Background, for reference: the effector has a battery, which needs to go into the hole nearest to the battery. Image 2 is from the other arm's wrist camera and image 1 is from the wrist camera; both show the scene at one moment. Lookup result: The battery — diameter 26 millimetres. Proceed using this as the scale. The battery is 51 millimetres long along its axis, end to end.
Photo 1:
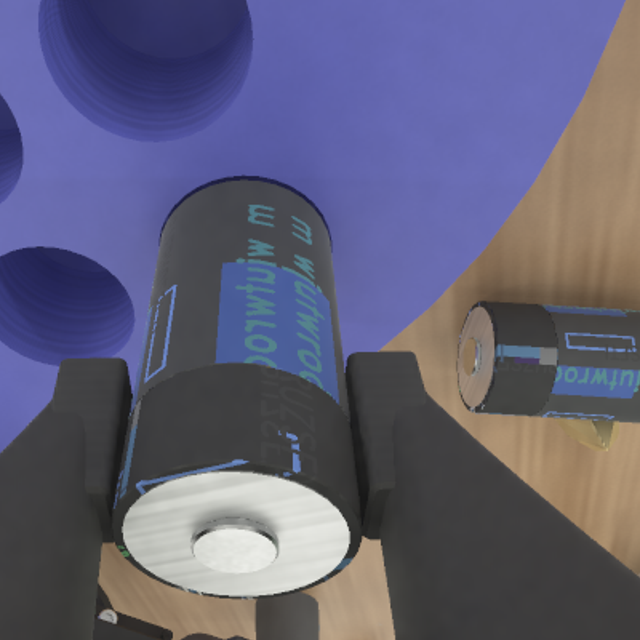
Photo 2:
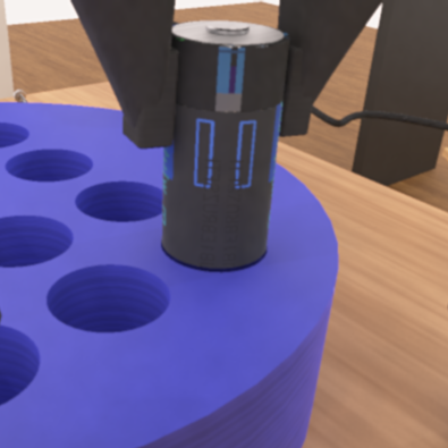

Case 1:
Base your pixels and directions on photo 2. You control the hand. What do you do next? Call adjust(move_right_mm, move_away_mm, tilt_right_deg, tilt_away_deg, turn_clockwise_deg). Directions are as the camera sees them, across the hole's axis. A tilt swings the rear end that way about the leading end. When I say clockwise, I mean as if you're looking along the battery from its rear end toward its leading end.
adjust(0.0, 0.0, 0, 0, 0)
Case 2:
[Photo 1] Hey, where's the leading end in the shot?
(244,254)
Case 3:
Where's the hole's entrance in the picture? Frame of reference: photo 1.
(244,252)
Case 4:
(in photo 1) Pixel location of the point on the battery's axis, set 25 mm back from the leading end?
(240,370)
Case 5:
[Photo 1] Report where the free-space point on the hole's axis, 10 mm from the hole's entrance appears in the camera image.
(243,294)
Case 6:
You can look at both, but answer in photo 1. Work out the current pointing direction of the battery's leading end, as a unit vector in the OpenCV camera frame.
[0.05, -0.70, 0.71]
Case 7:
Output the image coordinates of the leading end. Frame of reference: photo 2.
(214,242)
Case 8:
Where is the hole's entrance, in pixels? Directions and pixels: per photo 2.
(214,244)
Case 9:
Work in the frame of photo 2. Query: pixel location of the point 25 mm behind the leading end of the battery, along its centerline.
(220,146)
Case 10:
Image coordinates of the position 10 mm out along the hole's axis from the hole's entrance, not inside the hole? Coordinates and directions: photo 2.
(216,208)
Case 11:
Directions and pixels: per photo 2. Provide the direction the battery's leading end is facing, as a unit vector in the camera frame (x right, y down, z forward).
[-0.04, 0.86, 0.52]
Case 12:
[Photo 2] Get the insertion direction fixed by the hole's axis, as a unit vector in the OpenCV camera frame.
[-0.05, 0.85, 0.52]
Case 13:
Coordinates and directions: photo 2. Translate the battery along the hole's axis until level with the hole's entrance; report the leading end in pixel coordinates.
(214,244)
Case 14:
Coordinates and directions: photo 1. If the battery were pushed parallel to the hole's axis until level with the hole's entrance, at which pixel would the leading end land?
(244,252)
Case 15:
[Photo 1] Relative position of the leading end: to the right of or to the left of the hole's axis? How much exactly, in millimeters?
0.0 mm
